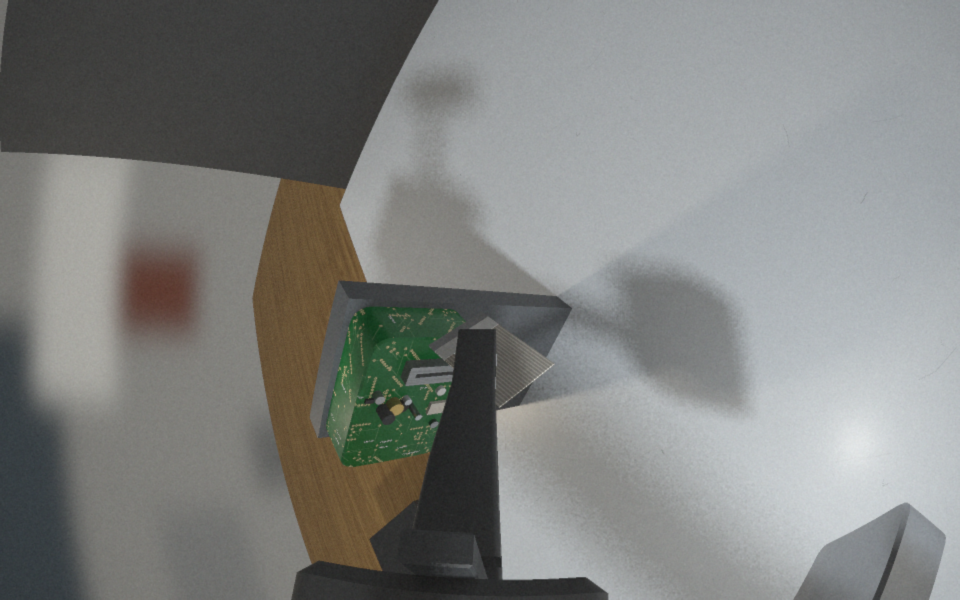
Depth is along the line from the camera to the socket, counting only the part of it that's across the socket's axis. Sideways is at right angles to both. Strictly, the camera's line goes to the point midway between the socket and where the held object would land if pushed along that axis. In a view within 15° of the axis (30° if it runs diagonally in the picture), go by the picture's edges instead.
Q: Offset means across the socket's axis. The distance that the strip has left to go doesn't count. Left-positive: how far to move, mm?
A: 15.7 mm

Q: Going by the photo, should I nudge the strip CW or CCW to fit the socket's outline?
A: Nudge it 31° CW.

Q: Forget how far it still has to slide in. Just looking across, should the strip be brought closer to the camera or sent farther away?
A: farther away

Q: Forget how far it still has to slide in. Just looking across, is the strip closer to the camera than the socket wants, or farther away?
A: closer

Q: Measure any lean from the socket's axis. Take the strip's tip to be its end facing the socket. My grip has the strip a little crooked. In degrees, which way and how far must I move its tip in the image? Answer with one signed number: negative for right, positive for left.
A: -8°

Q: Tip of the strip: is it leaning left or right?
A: Left.

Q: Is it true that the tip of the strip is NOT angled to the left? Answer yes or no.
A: no
